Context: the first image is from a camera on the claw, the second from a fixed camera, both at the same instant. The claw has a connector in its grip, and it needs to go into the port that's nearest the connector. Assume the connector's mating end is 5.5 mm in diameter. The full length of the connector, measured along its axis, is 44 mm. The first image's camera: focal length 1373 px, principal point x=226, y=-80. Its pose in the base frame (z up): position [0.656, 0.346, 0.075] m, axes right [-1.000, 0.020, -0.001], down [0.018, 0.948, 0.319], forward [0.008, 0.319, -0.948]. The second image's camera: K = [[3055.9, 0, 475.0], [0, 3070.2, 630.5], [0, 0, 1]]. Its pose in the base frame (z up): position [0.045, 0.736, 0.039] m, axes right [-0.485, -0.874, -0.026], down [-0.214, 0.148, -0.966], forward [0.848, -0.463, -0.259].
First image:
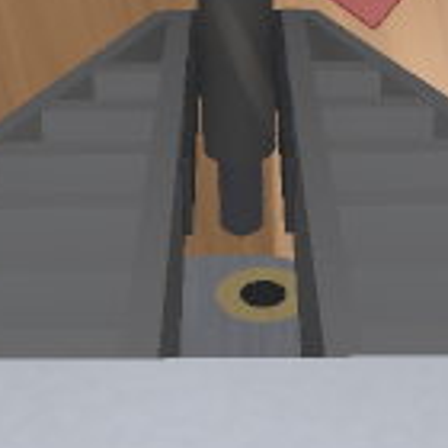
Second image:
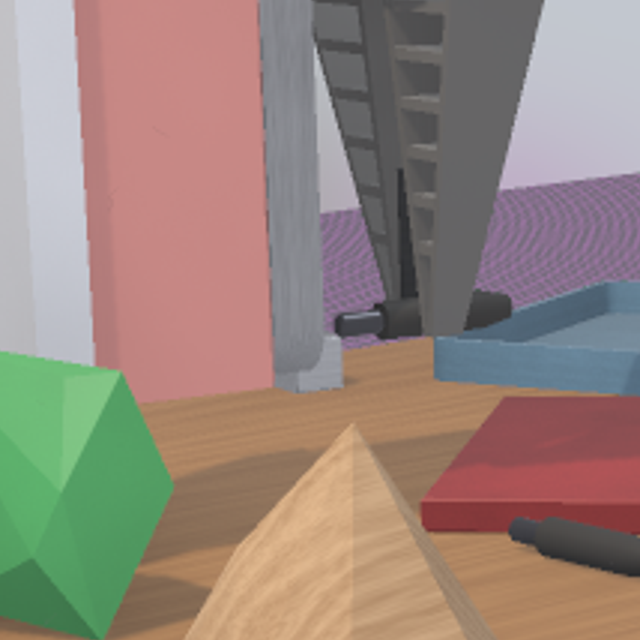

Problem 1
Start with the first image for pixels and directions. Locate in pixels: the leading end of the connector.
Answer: x=242, y=228

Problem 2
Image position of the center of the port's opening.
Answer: x=263, y=293

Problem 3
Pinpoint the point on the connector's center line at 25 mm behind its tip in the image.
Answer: x=236, y=38

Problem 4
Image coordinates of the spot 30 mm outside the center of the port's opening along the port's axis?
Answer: x=260, y=71

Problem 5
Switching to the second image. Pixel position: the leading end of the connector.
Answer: x=337, y=326

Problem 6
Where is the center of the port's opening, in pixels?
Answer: x=304, y=331

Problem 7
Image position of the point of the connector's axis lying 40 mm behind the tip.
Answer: x=491, y=308

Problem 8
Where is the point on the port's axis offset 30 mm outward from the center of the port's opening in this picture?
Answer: x=423, y=318

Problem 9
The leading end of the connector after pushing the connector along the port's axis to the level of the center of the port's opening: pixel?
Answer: x=299, y=330

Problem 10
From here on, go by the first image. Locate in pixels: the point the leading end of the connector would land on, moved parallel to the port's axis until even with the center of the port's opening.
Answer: x=243, y=294

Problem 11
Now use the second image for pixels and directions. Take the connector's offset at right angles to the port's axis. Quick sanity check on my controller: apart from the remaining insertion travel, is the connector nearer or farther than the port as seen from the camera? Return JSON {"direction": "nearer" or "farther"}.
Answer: {"direction": "farther"}

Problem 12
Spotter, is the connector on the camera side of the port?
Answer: No
